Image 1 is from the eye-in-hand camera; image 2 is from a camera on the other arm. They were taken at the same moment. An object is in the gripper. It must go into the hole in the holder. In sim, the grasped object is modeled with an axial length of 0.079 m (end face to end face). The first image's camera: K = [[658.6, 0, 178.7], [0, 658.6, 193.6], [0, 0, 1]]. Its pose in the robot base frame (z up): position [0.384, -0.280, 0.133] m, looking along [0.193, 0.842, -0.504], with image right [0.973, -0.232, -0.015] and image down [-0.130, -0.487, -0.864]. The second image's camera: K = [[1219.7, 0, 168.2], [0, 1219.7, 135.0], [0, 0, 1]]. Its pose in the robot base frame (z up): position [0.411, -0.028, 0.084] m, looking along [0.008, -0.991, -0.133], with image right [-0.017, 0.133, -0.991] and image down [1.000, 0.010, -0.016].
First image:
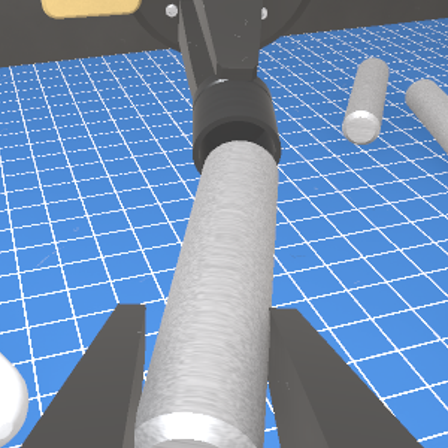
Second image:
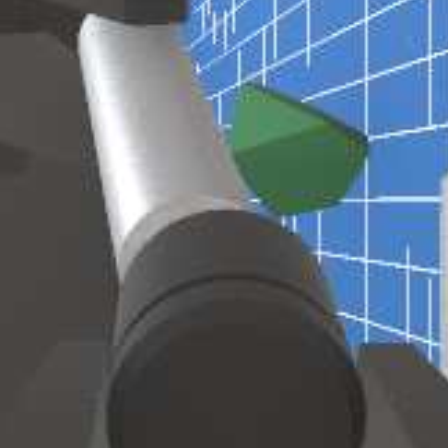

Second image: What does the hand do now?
Tilt the object's back end 6.8° to the right and 9.0° further from the camera, pivoting on its tip. Shift the object 3 mm to the right. Then guide it straight in.
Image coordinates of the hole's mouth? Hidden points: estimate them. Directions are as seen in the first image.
(236, 153)
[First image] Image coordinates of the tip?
(241, 170)
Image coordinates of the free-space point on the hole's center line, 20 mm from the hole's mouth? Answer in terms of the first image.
(241, 206)
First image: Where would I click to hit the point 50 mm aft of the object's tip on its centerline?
(217, 318)
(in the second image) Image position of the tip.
(197, 273)
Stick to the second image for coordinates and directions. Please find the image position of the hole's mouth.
(224, 310)
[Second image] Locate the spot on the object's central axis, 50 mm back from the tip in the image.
(146, 102)
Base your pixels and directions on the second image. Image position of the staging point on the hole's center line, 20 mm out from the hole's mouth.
(218, 241)
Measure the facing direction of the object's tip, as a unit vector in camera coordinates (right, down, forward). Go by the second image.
[0.12, 0.39, -0.91]
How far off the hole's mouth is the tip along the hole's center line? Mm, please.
11 mm
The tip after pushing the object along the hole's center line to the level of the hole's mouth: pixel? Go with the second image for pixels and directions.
(199, 311)
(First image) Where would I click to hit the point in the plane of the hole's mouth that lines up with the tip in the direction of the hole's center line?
(238, 144)
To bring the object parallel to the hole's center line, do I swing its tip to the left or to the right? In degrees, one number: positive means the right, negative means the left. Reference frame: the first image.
-7.0
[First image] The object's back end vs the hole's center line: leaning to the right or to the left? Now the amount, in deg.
Left, 7.0°
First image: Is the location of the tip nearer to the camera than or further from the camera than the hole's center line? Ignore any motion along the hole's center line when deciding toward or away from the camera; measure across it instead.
Nearer
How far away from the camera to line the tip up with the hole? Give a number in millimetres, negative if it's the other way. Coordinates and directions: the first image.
+2
